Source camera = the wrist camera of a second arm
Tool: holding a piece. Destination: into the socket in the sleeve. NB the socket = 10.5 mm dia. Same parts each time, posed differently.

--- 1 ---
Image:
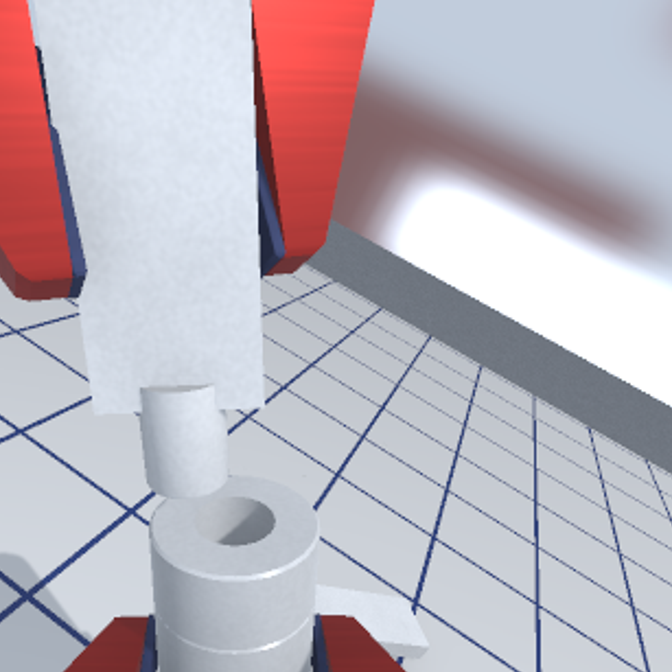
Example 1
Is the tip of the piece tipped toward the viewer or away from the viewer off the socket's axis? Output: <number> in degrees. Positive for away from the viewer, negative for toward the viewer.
-3
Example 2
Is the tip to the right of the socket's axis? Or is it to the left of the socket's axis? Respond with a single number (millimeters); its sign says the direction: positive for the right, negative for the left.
-5.7
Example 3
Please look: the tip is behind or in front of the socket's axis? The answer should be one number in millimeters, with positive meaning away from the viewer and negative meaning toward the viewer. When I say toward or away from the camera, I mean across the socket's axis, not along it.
-2.5
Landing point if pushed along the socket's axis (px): [190, 533]
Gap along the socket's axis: 8.1 mm

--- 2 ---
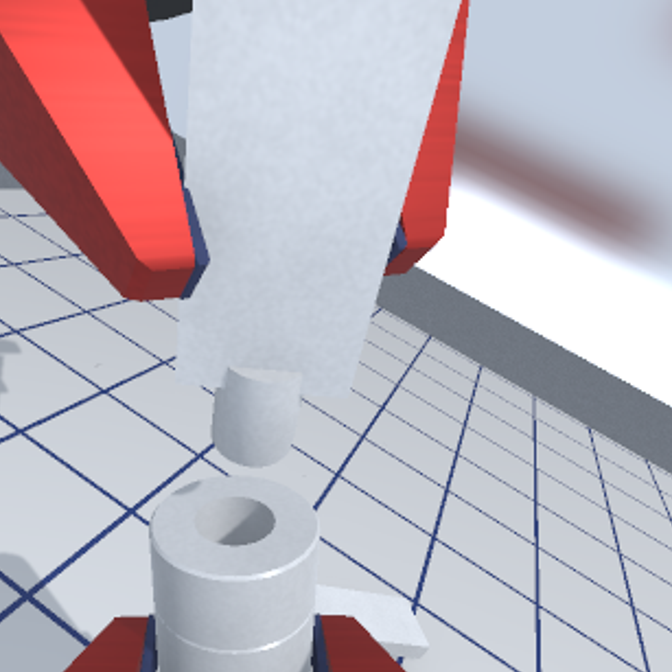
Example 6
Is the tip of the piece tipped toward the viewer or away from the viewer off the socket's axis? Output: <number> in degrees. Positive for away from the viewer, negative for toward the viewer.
16
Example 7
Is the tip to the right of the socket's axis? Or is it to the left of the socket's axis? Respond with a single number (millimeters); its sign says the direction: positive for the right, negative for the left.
2.0
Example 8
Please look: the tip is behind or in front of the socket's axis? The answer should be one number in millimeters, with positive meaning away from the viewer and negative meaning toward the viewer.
0.1
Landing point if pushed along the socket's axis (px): [250, 519]
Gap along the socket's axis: 11.9 mm

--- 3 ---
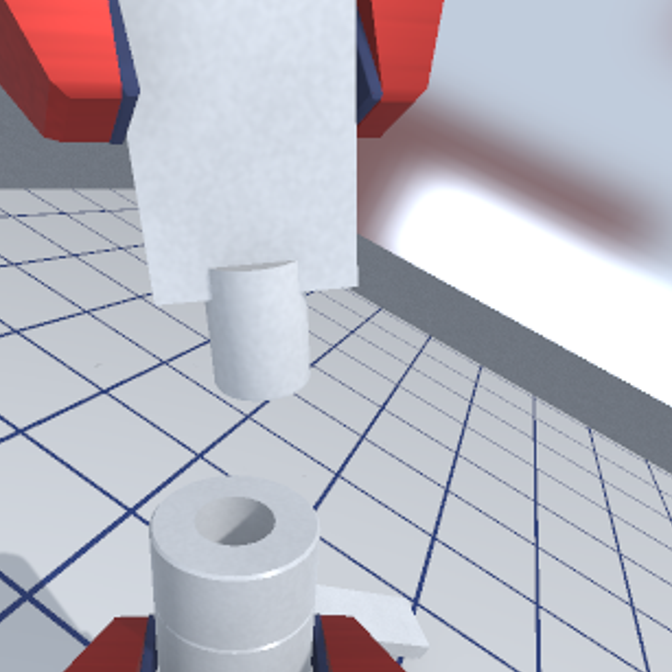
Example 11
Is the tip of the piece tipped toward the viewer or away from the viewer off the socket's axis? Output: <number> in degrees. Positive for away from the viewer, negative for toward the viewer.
3
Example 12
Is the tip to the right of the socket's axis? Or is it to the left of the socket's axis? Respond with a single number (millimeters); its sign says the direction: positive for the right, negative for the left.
3.0
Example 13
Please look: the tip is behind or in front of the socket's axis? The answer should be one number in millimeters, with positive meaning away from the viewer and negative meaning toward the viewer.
-7.1
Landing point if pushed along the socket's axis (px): [258, 556]
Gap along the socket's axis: 22.9 mm

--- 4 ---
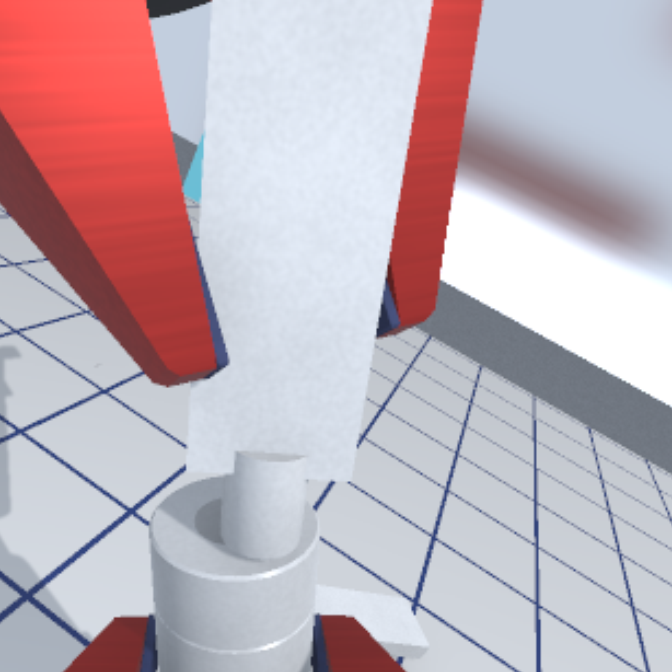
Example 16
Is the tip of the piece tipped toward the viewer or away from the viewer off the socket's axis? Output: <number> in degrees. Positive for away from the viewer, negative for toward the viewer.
-3
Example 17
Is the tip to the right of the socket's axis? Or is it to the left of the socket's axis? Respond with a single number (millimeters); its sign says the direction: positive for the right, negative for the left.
3.1
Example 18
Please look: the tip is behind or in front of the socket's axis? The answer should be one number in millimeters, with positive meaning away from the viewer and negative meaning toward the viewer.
-3.9
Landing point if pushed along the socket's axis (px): [259, 539]
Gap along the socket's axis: 0.6 mm

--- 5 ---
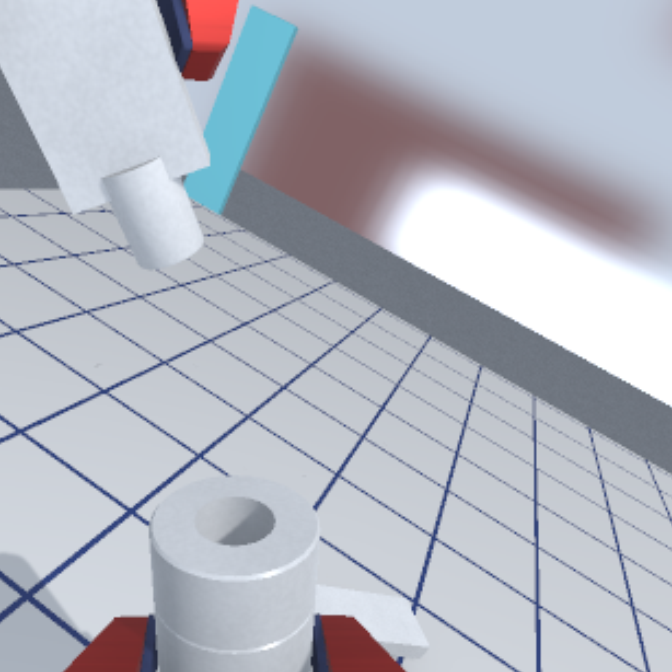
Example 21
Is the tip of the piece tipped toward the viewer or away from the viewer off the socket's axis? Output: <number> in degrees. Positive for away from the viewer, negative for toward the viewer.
9
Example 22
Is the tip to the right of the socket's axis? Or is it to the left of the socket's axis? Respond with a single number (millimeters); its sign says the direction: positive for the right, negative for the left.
-7.7
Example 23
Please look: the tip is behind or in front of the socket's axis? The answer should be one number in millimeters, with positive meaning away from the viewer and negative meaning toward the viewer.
21.2
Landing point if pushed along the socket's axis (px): [179, 440]
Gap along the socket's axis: 29.8 mm

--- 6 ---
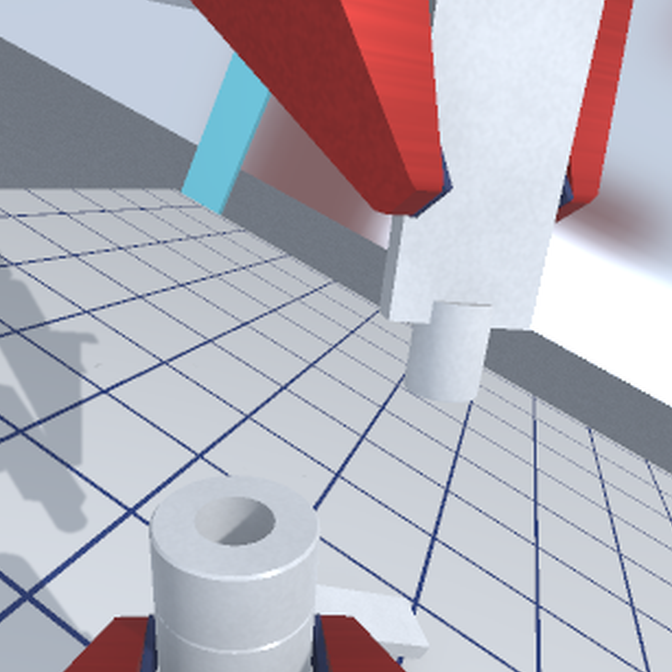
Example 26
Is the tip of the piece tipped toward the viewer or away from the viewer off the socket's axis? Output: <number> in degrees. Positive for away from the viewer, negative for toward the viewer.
-6
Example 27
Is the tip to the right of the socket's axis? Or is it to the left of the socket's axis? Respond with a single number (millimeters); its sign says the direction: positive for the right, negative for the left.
25.5
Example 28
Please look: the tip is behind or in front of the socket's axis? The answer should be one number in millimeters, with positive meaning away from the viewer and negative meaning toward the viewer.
17.8
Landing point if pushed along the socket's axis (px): [427, 468]
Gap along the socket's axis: 12.5 mm

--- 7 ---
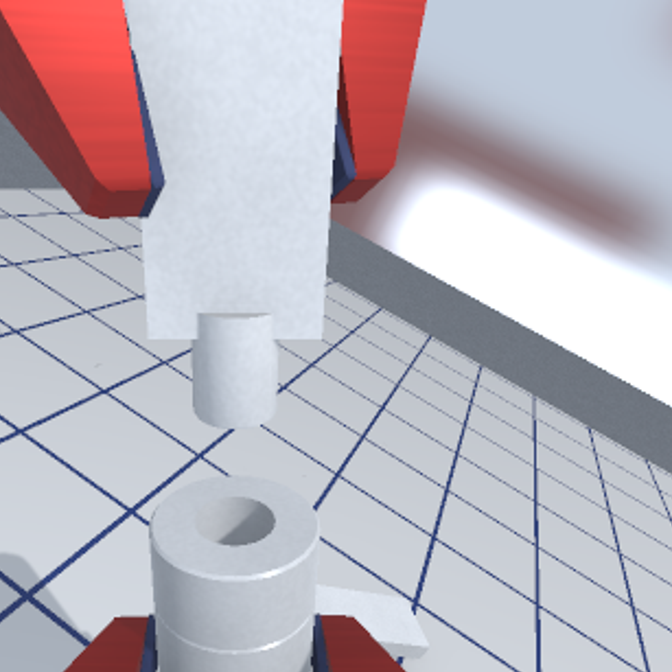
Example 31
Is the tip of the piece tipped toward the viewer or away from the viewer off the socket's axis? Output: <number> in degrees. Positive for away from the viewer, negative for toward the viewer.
0
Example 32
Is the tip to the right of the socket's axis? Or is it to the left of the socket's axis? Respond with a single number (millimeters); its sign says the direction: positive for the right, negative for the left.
0.0
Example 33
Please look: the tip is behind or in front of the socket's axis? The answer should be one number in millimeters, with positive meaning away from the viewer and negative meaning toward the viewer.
0.0
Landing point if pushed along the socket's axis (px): [234, 519]
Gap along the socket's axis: 15.7 mm
